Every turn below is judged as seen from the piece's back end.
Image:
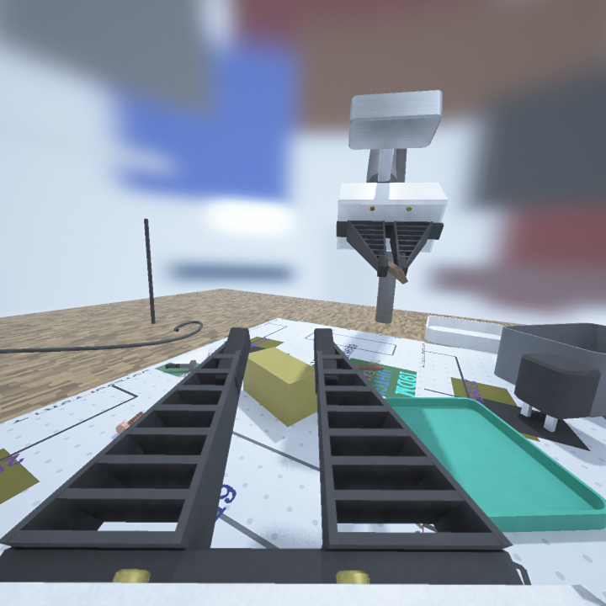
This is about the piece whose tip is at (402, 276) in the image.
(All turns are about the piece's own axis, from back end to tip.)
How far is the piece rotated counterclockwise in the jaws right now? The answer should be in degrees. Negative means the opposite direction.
-31
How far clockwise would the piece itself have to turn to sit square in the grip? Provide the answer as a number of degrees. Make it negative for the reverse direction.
-31
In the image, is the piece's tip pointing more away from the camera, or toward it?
toward
